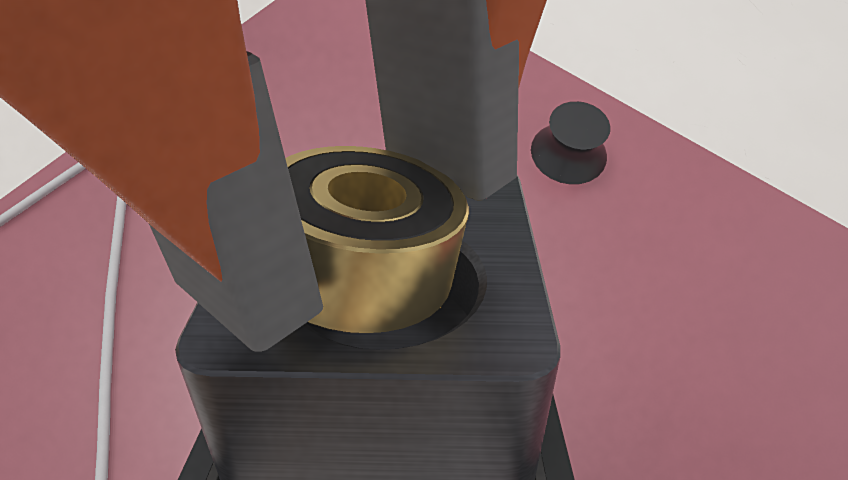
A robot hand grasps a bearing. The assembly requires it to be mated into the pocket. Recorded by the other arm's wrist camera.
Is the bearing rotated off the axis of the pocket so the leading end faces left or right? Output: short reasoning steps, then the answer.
Leading end at [358, 266]
10 mm back along its center line: [366, 201]
If it were straight, that would be at [353, 201]
The difference has a component of 13.1 px right
At about 8.32 px/mm, that's 13.1 / 8.32 = 1.6 mm
Its rear end leans asin(1.6 / 10) = 9° that way, so its leading end points left
Final answer: Left
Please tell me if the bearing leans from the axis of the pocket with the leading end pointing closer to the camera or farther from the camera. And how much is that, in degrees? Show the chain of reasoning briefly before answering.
Leading end at [358, 266]
10 mm back along its center line: [366, 201]
If it were straight, that would be at [353, 201]
The difference has a component of 0.5 px farther from the camera
At about 4.31 px/mm, that's 0.5 / 4.31 = 0.1 mm
Its rear end leans asin(0.1 / 10) = 1° that way, so its leading end points closer to the camera
Final answer: 1° closer
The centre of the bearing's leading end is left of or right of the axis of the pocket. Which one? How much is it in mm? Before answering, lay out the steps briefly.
Leading end at [358, 266], pocket at [386, 275]
Gap along the axis ≈ 2.7 mm
Pushed straight in, it lands at [359, 282]
Its miss has a component of 26.9 px left
Scale that way ≈ 7.45 px/mm
Offset = 26.9 / 7.45 = 3.6 mm
Final answer: 3.6 mm left
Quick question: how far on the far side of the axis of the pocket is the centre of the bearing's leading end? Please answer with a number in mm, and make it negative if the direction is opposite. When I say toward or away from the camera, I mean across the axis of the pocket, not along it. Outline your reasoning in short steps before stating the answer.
Leading end at [358, 266], pocket at [386, 275]
Gap along the axis ≈ 2.7 mm
Pushed straight in, it lands at [359, 282]
Its miss has a component of 5.4 px closer to the camera
Scale that way ≈ 4.7 px/mm
Offset = 5.4 / 4.7 = 1.1 mm
Final answer: -1.1
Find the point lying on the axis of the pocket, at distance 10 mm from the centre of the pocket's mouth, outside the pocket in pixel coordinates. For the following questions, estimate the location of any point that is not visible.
[383, 213]
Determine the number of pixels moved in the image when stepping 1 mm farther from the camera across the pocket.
4.6
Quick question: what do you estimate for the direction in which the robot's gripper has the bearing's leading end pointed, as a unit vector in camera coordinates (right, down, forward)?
[-0.16, 0.82, 0.55]
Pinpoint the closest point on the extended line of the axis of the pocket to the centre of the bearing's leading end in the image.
[385, 259]
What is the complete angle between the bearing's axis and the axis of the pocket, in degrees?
9
